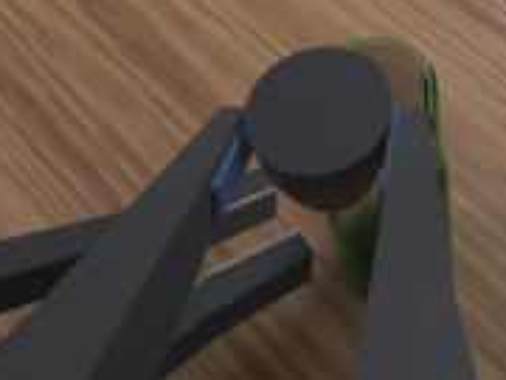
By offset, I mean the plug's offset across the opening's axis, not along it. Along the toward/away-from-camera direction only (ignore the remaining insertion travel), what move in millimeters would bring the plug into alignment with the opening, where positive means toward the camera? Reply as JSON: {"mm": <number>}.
{"mm": -17.2}
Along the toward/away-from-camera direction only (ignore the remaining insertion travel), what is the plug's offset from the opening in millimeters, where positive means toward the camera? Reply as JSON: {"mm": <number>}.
{"mm": 17.2}
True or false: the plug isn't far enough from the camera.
True
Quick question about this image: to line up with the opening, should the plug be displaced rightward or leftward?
It should be displaced rightward.
